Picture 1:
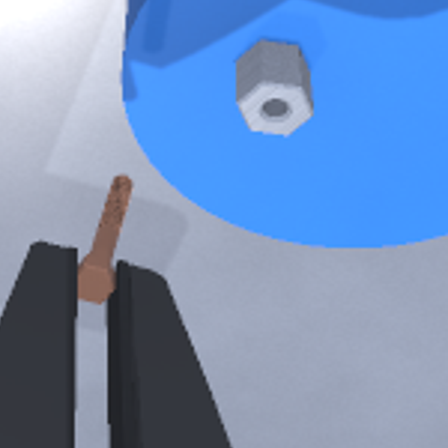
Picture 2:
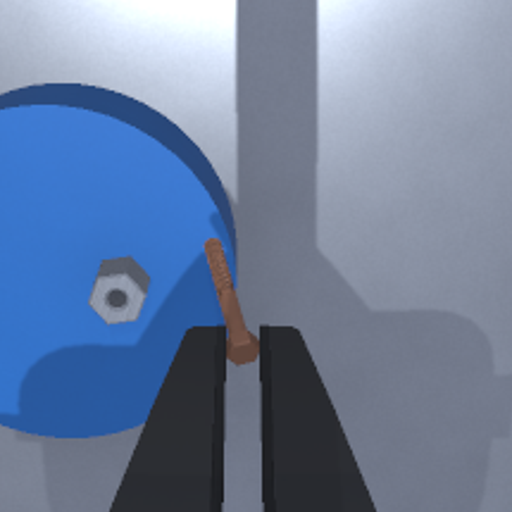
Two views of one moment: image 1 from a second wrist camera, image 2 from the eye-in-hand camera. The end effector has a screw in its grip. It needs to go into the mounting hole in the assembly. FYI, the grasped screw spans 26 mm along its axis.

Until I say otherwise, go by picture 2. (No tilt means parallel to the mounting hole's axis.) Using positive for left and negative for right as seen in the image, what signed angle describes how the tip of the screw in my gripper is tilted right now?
14.5°

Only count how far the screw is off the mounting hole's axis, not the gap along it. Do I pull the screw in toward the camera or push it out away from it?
Push it out away from the camera, 16.6 mm.

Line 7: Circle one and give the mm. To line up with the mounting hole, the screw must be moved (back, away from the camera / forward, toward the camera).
Back, away from the camera, 16.6 mm

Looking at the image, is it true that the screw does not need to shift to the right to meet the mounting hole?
Yes

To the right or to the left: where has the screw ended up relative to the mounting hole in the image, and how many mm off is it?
To the right, 14.5 mm

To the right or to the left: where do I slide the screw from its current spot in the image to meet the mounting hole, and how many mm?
To the left, 14.5 mm

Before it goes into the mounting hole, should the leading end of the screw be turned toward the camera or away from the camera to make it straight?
away
